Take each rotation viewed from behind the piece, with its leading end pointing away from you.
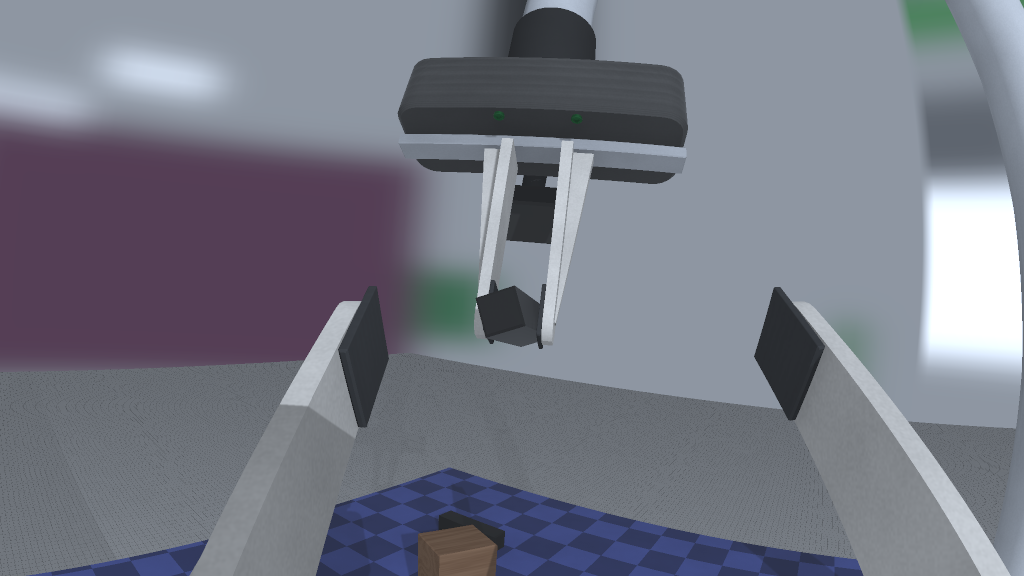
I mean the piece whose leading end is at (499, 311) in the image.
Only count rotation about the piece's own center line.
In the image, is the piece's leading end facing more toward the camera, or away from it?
Toward
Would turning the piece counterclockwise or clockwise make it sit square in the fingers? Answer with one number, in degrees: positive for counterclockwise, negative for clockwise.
21.3
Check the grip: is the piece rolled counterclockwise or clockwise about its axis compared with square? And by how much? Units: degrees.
Clockwise, 21.3°
